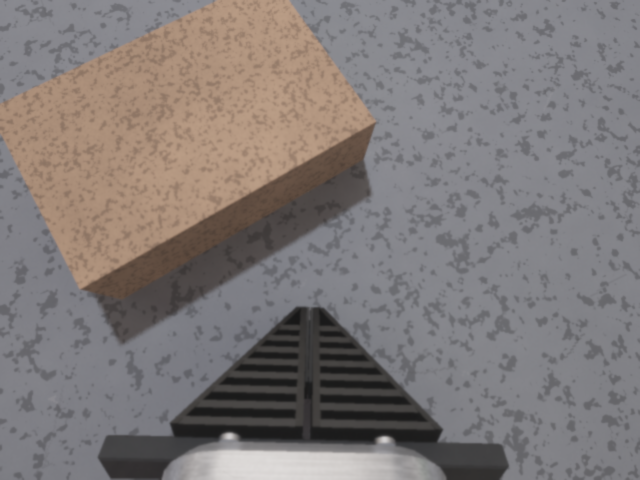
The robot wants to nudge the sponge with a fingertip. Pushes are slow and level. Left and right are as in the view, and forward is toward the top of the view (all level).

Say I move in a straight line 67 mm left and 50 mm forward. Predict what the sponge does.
It slides, and turns clockwise by about 35° (seen from above).
